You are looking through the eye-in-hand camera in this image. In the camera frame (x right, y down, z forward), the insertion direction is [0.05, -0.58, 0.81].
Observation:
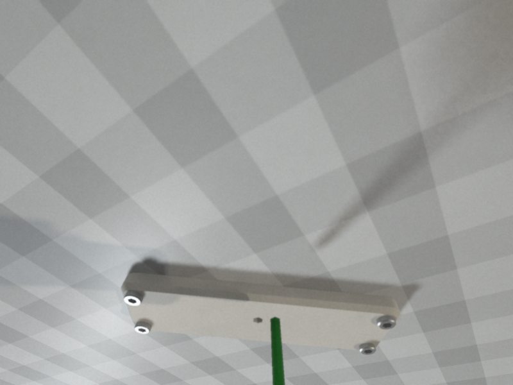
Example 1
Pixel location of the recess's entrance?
(258, 320)
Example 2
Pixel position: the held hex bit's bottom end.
(275, 320)
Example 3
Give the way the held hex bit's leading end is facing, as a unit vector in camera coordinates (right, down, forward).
[0.02, -0.35, 0.93]
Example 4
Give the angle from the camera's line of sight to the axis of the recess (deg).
61.6 deg
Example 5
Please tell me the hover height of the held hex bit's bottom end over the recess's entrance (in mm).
7.5 mm
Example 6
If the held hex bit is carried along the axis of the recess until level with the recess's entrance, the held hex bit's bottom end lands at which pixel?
(275, 298)
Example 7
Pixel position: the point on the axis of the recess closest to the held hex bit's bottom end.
(257, 341)
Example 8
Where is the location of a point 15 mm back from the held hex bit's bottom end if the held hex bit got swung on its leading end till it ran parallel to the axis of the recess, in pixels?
(275, 374)
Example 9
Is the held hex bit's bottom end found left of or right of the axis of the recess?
right
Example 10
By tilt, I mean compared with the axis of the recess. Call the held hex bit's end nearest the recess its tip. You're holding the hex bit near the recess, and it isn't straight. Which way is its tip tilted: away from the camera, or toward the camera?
away
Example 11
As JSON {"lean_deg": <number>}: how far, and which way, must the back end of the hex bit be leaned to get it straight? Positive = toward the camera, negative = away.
{"lean_deg": -15.0}
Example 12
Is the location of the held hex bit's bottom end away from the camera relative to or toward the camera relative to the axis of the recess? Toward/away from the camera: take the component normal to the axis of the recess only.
toward
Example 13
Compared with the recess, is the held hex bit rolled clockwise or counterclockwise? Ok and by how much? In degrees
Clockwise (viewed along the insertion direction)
Can't tell exactly from this view: somewhere between 2.0 deg counterclockwise and 45.0 deg counterclockwise. A closer look or another angle would help.
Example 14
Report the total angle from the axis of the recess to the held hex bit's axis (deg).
15.1 deg
